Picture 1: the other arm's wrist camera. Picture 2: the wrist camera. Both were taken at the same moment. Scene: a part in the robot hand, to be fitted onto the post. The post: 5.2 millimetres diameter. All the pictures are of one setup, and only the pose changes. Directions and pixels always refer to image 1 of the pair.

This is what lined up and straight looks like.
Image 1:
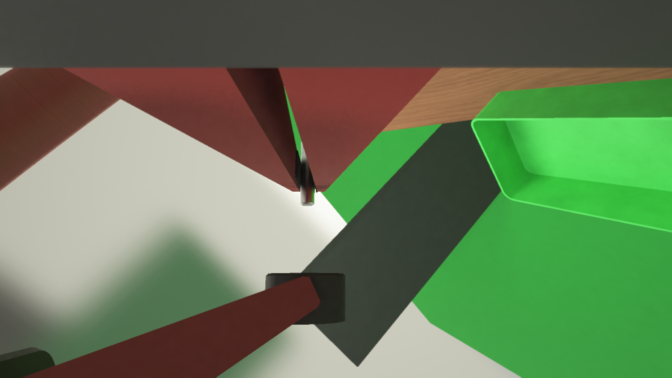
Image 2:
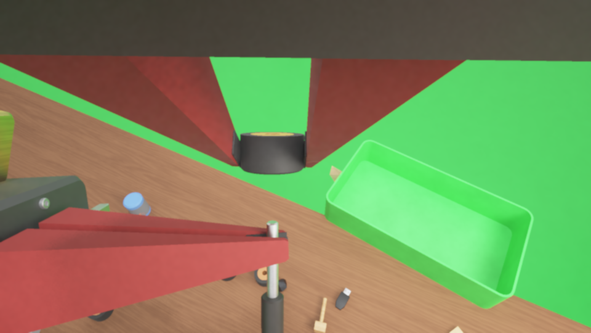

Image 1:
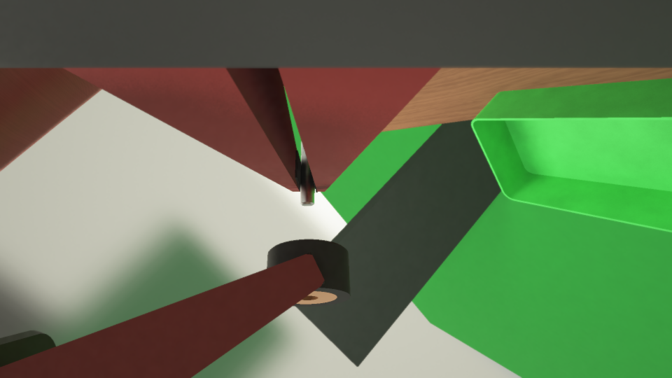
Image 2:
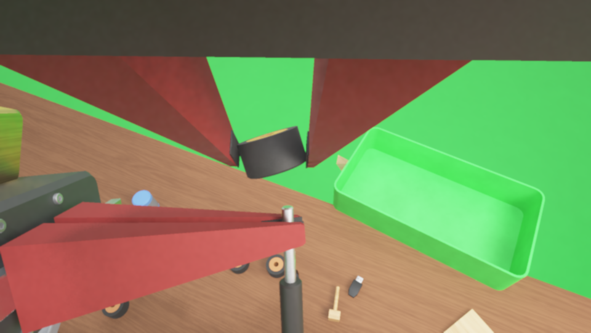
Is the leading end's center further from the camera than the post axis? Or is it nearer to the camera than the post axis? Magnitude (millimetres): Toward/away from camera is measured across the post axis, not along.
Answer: Nearer, 3.4 mm
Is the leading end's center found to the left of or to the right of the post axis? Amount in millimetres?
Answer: Right, 0.7 mm
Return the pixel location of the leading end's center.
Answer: (308,252)
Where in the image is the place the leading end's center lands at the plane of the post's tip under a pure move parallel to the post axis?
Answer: (309,203)

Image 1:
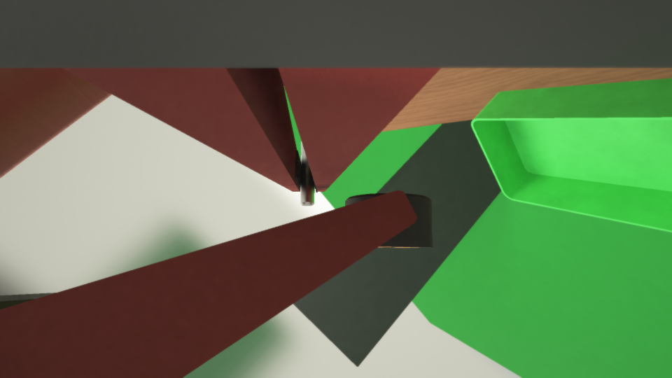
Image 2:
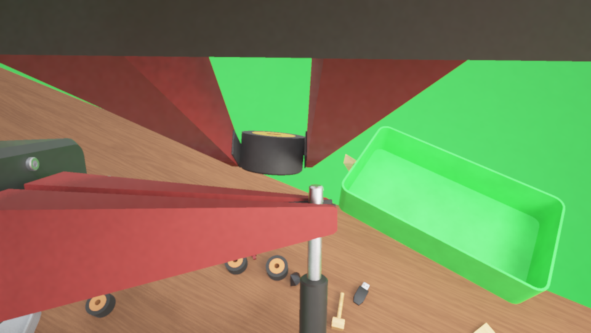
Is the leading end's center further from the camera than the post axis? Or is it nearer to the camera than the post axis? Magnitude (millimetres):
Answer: Nearer, 14.5 mm
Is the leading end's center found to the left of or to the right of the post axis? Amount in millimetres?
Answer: Right, 26.8 mm
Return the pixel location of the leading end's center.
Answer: (387,199)
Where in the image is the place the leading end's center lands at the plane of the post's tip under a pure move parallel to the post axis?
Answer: (387,195)

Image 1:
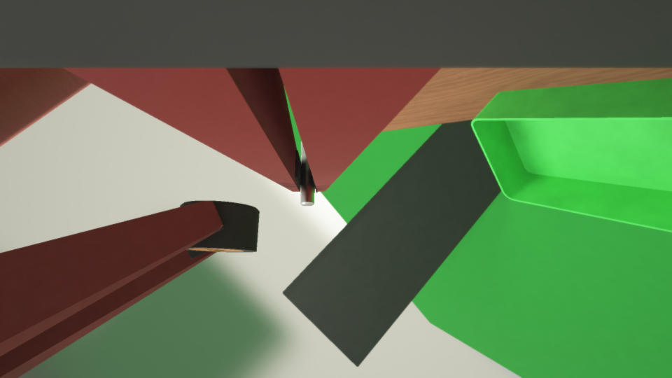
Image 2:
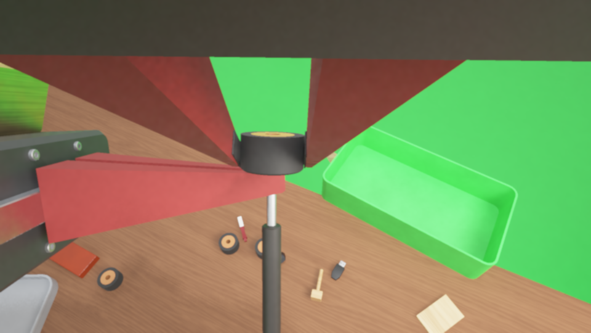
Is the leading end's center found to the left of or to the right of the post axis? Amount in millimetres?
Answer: Left, 29.9 mm
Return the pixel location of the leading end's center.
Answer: (221,207)
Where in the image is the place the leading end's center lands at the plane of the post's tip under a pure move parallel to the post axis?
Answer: (221,204)
